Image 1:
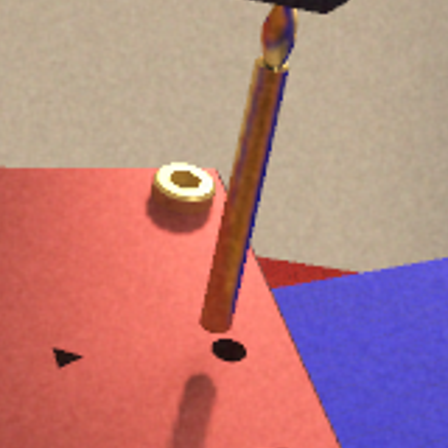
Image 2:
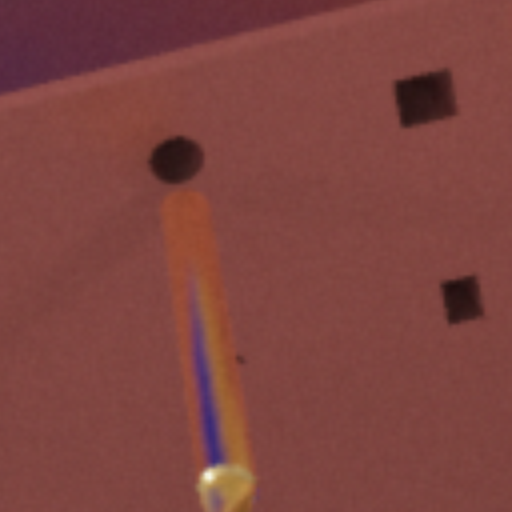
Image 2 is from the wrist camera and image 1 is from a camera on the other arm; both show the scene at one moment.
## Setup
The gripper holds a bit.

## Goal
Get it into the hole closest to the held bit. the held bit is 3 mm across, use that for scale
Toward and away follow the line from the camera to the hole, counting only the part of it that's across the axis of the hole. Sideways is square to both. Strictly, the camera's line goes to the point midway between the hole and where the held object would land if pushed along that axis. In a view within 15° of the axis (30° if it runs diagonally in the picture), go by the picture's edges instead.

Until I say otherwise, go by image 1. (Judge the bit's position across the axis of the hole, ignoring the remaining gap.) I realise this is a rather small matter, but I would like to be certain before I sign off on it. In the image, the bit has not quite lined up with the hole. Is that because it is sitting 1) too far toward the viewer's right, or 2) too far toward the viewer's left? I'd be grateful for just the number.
2
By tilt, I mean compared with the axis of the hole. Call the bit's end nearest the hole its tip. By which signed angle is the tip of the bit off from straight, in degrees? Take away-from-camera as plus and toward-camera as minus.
-9.9°
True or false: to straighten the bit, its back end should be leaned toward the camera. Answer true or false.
true
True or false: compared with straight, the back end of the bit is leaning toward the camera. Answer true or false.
false
